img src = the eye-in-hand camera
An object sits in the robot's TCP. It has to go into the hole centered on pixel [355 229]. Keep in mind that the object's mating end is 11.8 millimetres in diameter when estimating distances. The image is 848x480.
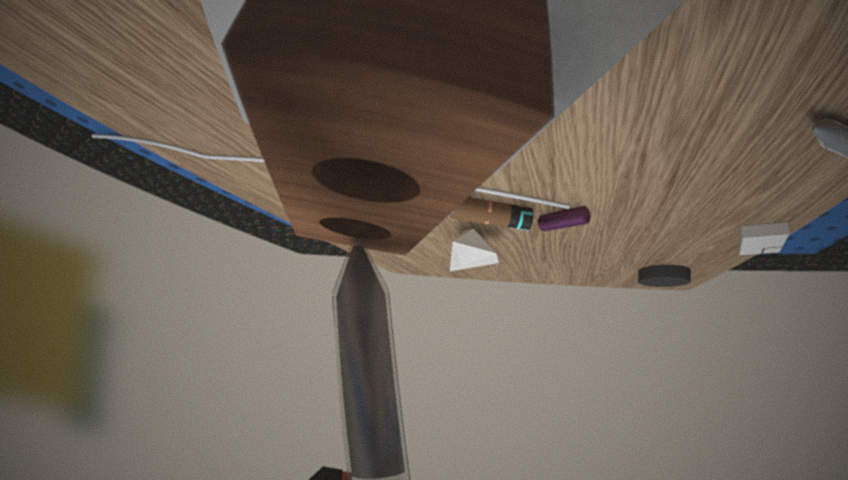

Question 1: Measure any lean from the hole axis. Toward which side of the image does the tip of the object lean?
Left
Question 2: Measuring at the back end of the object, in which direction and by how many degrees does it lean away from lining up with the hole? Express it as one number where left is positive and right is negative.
-12°
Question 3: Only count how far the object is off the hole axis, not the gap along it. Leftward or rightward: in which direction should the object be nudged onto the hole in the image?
Leftward
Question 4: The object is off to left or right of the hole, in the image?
Right
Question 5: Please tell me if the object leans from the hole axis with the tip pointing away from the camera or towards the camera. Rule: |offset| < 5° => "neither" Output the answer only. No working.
away
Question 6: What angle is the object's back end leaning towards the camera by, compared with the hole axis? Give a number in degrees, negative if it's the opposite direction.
12
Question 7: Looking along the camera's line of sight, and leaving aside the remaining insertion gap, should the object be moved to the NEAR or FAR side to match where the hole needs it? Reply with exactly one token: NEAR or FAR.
NEAR
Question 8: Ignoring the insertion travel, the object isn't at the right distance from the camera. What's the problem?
It's too far from the camera.
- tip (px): x=357, y=244
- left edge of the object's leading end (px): x=350, y=244
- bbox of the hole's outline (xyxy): [319, 217, 391, 239]
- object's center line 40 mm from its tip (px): x=374, y=440
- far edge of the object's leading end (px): x=357, y=247
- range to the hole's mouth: 7.0 cm
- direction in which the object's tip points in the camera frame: [-0.12, -0.91, 0.39]
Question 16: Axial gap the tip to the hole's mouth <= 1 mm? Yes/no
yes
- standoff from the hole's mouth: 1 mm
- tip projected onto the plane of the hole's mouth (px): x=358, y=241
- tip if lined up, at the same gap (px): x=354, y=232
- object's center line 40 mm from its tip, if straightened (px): x=329, y=430
